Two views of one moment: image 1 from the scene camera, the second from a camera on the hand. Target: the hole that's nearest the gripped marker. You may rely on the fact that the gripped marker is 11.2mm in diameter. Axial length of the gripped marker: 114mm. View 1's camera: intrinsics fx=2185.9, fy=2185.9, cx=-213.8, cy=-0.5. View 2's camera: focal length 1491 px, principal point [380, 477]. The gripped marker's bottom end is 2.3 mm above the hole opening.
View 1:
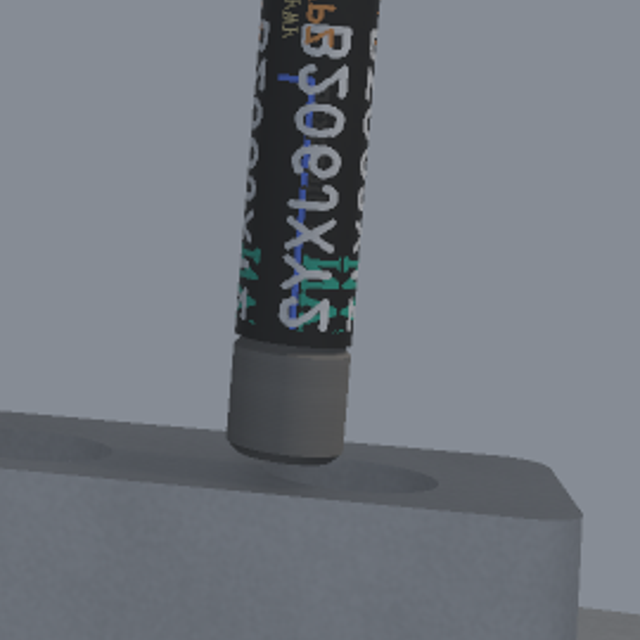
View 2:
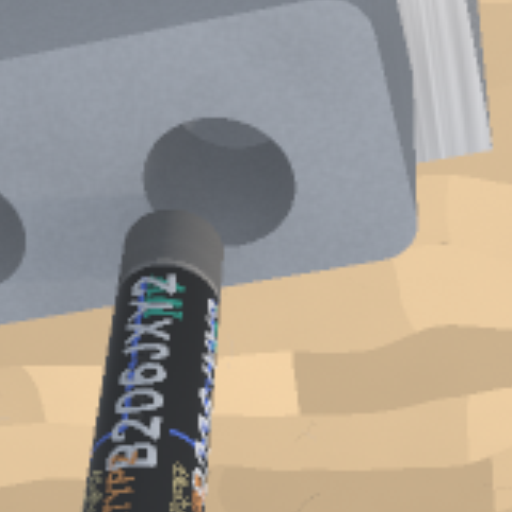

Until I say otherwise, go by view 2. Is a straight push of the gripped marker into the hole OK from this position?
Not yet. Shift the gripped marker 4 mm right and 8 mm toward the camera. Then push it straight in.
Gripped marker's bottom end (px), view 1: [283, 454]
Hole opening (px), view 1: [350, 474]
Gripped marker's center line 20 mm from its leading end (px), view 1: [300, 250]
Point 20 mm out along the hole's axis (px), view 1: [360, 273]
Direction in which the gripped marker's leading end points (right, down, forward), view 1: [-0.08, 1.00, 0.00]
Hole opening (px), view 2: [219, 184]
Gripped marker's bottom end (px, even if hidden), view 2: [174, 245]
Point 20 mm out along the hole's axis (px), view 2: [204, 293]
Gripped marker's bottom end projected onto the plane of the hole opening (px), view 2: [176, 233]
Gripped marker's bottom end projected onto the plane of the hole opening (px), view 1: [282, 478]
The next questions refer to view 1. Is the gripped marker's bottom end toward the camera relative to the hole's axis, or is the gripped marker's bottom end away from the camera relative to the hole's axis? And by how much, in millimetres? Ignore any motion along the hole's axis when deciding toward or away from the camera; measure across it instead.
6 mm toward
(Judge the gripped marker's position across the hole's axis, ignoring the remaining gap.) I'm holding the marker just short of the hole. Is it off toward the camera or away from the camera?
It's off toward the camera.
